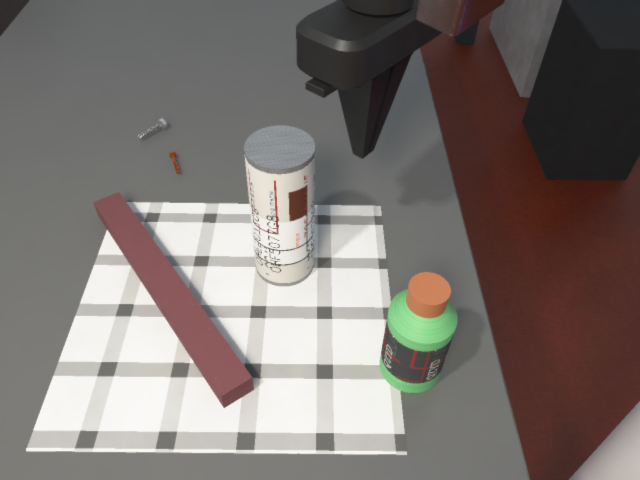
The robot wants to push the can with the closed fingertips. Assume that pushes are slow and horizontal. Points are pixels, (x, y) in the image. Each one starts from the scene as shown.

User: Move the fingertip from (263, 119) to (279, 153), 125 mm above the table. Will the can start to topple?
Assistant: Yes

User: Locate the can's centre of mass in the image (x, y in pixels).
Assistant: (282, 211)

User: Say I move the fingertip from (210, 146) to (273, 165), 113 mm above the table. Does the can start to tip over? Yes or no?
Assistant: Yes
